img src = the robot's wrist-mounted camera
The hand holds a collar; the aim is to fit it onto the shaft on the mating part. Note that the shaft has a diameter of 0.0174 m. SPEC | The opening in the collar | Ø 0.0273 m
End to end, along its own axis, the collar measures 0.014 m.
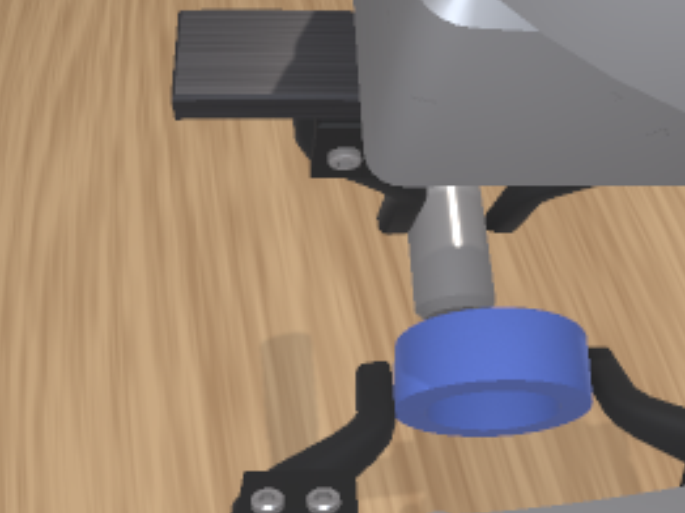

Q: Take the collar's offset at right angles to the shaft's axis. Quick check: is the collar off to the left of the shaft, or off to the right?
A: It's off to the right.
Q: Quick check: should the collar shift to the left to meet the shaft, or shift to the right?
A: It should shift to the left.
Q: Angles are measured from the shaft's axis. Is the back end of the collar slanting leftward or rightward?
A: It slants leftward.
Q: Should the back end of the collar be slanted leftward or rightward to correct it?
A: It should be slanted rightward.
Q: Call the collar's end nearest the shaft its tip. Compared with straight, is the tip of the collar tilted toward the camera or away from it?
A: The tip is tilted 9° away from the camera.
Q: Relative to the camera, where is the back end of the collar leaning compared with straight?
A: Toward the camera
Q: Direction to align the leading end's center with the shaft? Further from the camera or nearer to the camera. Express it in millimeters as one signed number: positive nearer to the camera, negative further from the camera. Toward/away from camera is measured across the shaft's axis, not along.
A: -1.4
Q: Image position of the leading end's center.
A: (490, 346)
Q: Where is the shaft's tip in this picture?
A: (456, 316)
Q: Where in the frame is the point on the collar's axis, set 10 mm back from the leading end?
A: (492, 393)
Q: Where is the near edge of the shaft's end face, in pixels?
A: (454, 307)
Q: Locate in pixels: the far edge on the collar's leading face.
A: (491, 378)
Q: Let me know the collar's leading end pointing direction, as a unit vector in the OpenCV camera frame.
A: [0.04, -0.83, 0.55]
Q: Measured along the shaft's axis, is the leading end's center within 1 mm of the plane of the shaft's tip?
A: no
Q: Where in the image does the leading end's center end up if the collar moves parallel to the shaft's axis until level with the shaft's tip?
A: (486, 310)
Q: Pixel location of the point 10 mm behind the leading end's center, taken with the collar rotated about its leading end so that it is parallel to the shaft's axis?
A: (496, 394)
